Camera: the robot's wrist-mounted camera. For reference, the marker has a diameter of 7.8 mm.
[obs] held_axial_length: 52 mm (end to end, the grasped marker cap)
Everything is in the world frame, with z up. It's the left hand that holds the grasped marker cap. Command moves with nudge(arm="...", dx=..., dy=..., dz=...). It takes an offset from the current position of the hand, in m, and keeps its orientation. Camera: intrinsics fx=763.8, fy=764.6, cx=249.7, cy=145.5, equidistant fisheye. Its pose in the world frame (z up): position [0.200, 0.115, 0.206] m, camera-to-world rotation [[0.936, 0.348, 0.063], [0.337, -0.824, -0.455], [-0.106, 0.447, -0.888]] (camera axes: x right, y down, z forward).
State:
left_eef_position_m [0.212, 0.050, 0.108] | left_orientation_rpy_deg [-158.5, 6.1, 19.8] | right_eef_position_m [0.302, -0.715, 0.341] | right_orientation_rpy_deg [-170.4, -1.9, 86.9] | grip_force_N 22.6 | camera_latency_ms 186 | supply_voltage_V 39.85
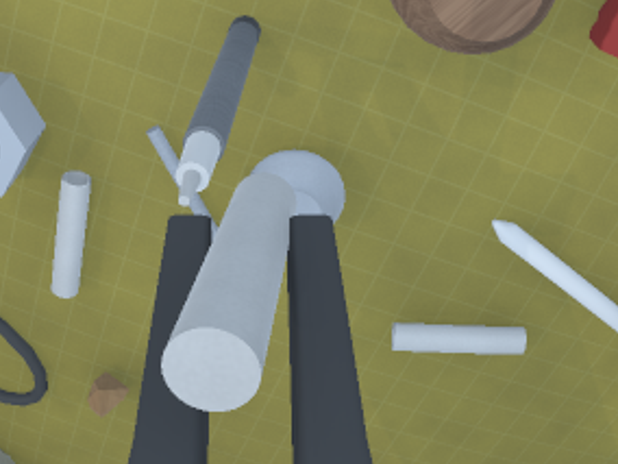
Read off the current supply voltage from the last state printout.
39.85 V
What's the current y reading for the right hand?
-0.715
